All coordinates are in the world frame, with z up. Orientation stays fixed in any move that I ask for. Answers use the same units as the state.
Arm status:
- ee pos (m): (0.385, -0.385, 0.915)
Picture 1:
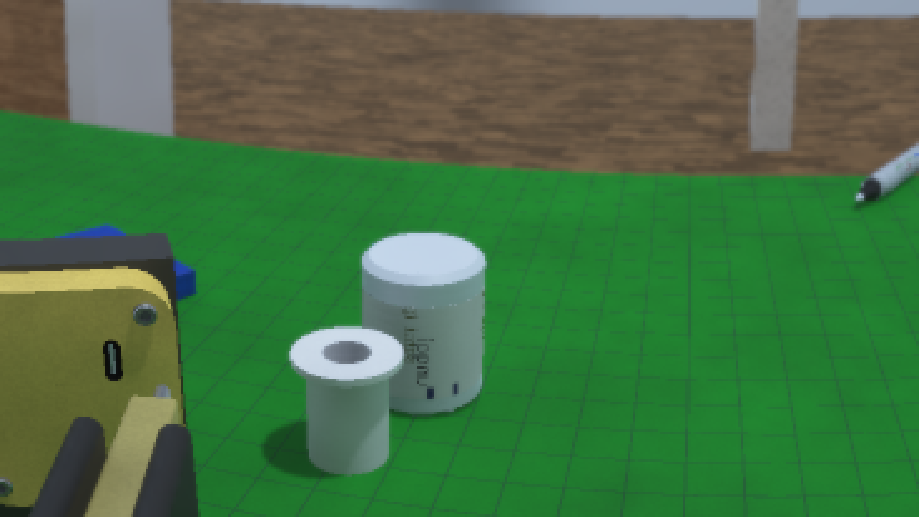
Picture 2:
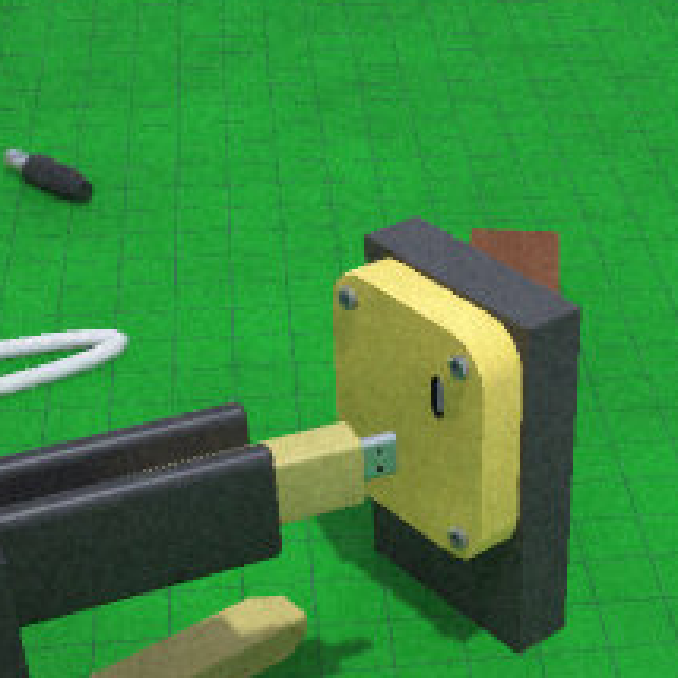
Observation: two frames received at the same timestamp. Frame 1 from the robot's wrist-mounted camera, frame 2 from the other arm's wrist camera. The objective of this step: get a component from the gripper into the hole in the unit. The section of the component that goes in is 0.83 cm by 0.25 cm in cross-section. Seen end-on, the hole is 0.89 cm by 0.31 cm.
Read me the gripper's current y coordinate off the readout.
-0.385
